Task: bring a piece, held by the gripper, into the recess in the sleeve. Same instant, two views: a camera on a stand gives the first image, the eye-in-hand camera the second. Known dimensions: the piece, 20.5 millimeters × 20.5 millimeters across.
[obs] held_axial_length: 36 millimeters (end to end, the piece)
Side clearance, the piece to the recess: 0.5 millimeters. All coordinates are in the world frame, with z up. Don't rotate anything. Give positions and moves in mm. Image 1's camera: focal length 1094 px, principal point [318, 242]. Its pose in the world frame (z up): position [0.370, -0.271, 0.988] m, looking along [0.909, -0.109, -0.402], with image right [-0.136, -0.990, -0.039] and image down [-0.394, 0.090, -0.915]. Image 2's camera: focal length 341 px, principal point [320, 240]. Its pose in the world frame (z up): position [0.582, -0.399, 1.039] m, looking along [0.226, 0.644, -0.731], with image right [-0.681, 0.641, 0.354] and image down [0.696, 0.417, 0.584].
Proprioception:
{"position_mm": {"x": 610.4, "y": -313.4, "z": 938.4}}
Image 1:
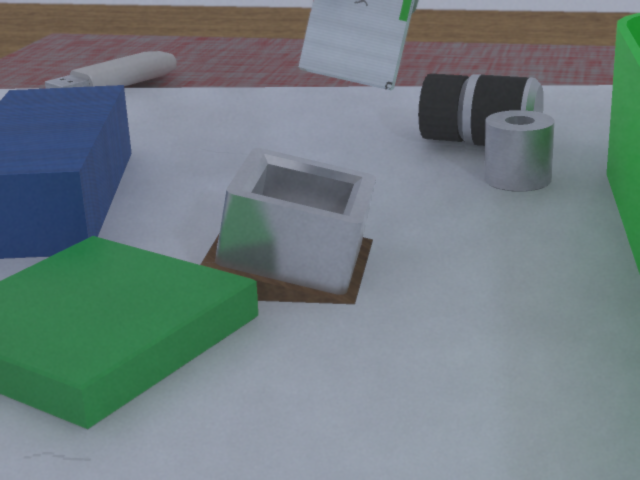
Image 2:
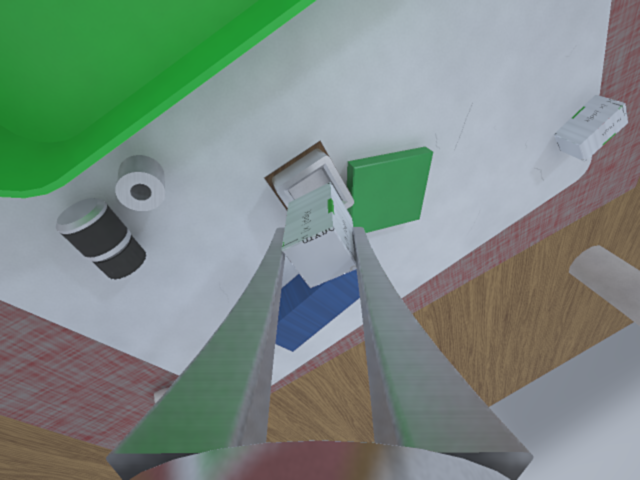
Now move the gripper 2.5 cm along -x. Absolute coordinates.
{"x": 585.4, "y": -313.4, "z": 938.4}
